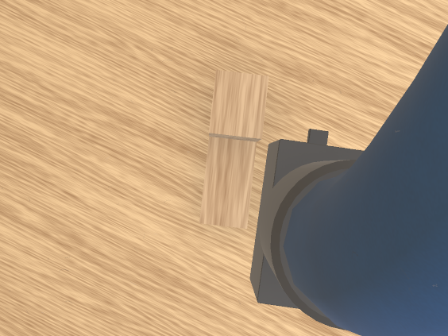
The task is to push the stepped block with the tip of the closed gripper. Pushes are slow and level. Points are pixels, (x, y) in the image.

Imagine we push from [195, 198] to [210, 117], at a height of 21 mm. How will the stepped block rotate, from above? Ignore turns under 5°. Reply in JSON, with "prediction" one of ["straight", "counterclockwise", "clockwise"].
{"prediction": "clockwise"}

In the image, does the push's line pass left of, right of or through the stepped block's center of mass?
Left of it

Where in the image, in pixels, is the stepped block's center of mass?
[234, 127]
